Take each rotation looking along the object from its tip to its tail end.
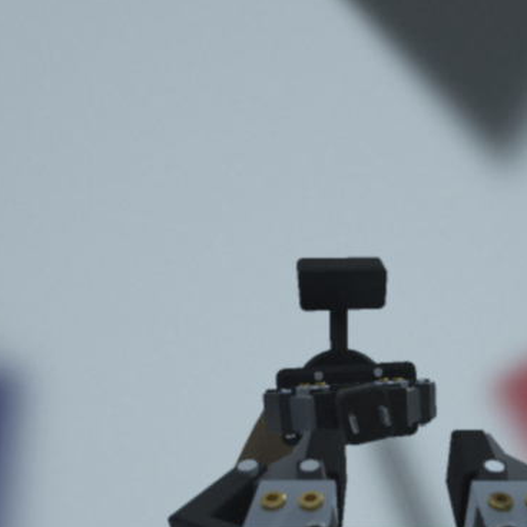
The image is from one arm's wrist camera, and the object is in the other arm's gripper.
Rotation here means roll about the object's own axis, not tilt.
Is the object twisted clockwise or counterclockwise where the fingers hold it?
Counterclockwise

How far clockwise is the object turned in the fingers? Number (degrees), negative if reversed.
-8

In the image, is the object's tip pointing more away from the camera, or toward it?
Toward
